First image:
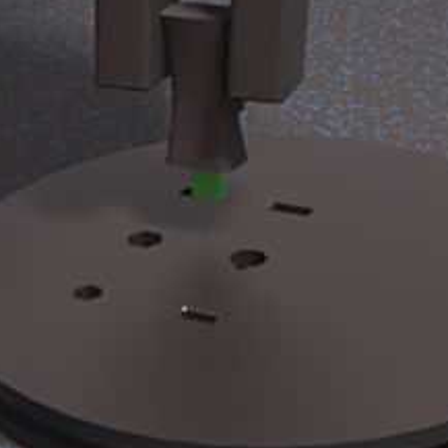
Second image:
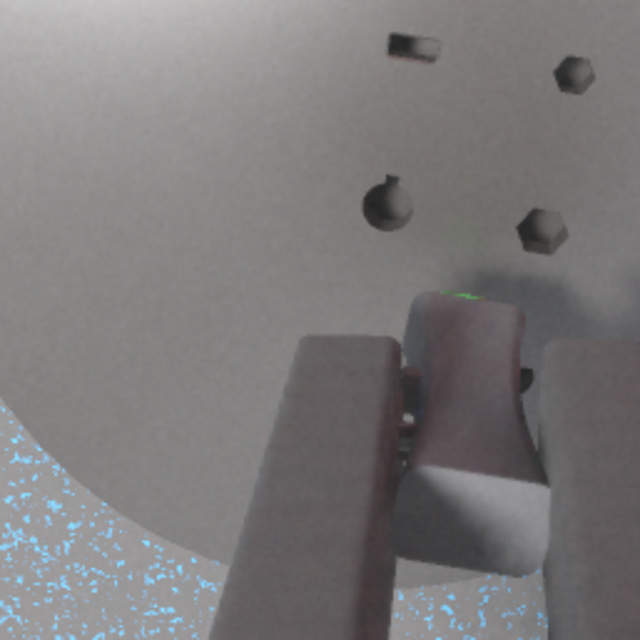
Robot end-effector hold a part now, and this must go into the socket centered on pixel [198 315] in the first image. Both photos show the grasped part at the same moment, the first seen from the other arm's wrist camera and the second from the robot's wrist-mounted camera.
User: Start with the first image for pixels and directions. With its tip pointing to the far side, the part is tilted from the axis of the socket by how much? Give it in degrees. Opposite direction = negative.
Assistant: -2
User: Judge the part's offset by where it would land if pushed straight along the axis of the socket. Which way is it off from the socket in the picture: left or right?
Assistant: Right
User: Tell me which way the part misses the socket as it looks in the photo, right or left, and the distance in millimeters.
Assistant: Right, 2.0 millimeters
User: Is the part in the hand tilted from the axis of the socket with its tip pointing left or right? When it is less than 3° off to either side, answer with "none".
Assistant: none
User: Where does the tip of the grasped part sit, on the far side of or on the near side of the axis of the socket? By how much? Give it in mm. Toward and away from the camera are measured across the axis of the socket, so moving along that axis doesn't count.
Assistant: far side, 25.6 mm
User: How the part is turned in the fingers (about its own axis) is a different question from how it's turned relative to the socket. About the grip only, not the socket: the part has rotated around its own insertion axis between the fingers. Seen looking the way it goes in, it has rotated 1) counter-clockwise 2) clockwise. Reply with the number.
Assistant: 2
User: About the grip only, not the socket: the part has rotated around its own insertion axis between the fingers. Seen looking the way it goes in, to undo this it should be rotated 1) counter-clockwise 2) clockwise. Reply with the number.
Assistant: 1
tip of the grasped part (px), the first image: (208, 196)
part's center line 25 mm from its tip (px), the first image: (201, 32)
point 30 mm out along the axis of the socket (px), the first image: (190, 102)
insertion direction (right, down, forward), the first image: [0.02, 0.88, 0.48]
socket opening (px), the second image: (413, 48)
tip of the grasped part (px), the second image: (462, 301)
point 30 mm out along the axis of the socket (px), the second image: (390, 141)
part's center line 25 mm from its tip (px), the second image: (471, 488)
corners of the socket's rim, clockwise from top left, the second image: (390, 34), (440, 42), (436, 63), (387, 55)
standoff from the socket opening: 5.5 mm
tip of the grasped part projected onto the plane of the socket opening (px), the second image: (462, 276)
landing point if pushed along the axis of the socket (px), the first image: (209, 229)
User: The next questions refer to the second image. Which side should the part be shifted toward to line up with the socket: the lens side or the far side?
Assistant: the lens side
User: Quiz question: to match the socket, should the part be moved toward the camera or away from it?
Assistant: Toward it
